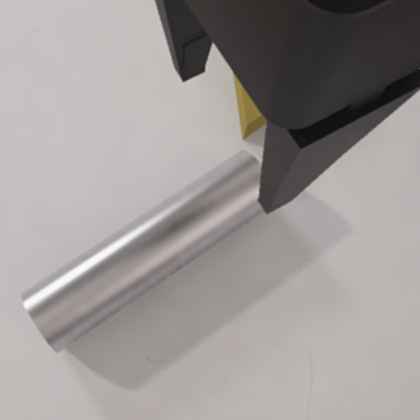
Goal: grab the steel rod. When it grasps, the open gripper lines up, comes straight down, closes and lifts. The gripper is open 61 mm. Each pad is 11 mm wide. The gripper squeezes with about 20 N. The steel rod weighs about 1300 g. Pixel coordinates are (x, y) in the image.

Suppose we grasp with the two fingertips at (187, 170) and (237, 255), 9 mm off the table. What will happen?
It swings in the fingers, since they grip too far from its center of mass.
